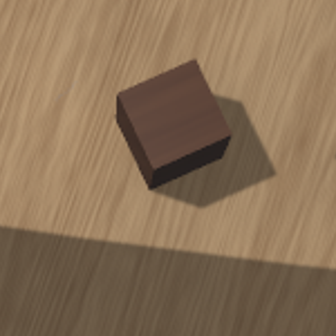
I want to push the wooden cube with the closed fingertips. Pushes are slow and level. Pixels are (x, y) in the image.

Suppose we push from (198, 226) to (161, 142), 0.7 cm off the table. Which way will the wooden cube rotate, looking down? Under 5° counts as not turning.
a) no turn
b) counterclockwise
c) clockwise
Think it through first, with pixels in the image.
In the image, it goes mostly up.
The center of mass is at (171, 126). Projected to the push's height, it's at (170, 133).
The push's line passes left of the center of mass.
Pushing up, left of the center of mass, turns it clockwise.
Answer: c
